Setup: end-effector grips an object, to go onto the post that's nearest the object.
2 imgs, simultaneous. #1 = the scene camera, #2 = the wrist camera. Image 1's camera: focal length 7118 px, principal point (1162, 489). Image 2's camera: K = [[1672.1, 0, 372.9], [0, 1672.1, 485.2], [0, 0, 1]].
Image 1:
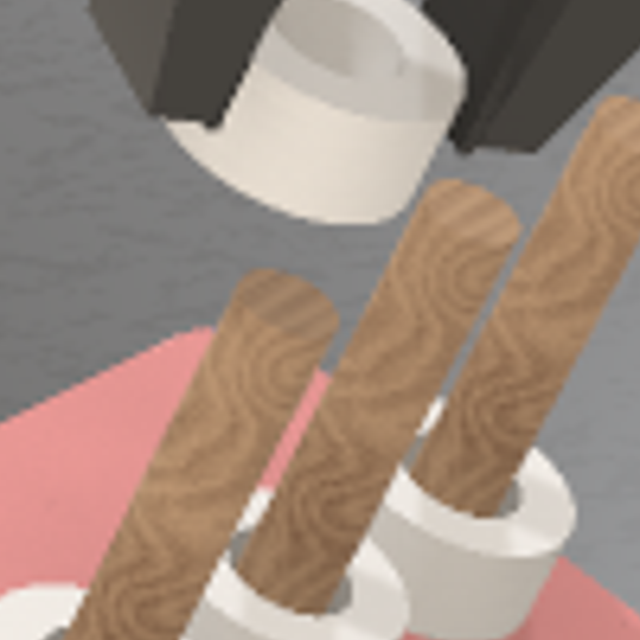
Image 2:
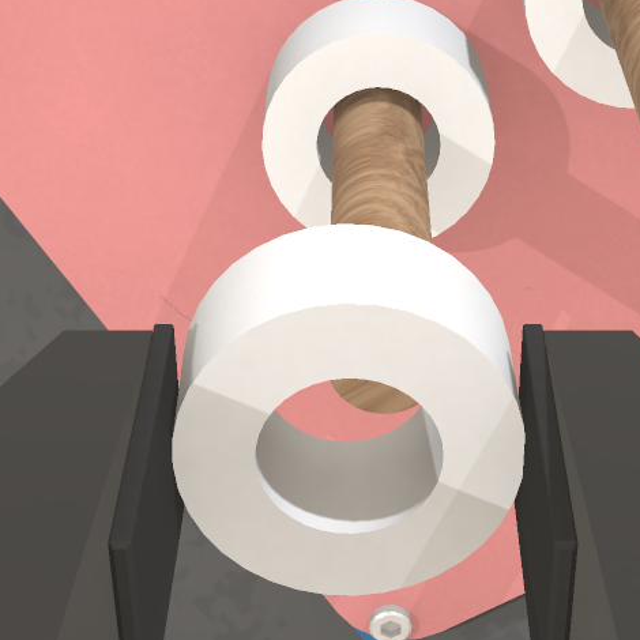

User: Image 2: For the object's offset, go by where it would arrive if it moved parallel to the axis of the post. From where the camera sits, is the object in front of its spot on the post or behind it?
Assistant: in front

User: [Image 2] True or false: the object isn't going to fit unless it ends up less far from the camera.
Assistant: False

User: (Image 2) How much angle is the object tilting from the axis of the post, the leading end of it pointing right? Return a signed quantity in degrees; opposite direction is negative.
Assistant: -0.9

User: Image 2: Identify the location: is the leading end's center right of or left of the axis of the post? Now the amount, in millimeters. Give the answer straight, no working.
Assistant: Left, 3.0 mm

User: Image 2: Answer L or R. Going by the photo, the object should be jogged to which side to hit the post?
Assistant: R

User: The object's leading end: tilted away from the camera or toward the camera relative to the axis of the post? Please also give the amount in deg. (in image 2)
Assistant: 0.0°

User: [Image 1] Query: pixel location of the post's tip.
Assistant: (289, 303)

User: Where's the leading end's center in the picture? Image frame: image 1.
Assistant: (283, 138)

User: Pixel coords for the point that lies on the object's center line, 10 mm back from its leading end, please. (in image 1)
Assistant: (328, 52)

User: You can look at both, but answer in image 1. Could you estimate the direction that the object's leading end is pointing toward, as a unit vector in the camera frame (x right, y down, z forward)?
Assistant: [-0.45, 0.75, 0.48]

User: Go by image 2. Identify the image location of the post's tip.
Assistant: (384, 365)

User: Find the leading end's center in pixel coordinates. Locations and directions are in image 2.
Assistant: (347, 369)

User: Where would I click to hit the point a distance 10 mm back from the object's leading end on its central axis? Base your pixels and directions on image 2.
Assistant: (349, 442)

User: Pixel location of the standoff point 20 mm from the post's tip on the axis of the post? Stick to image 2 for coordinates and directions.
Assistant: (388, 503)

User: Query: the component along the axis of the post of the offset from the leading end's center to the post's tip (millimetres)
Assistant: 12.9 mm

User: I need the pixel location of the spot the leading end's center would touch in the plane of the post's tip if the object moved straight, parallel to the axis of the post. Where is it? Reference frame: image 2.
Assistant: (347, 288)

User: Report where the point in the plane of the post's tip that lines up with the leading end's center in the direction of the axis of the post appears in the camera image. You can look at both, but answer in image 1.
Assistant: (230, 248)

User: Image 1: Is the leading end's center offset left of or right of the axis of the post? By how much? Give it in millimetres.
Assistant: Left, 7.0 mm

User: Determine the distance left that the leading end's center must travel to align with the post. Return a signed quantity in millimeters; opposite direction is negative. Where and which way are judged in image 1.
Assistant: -7.0
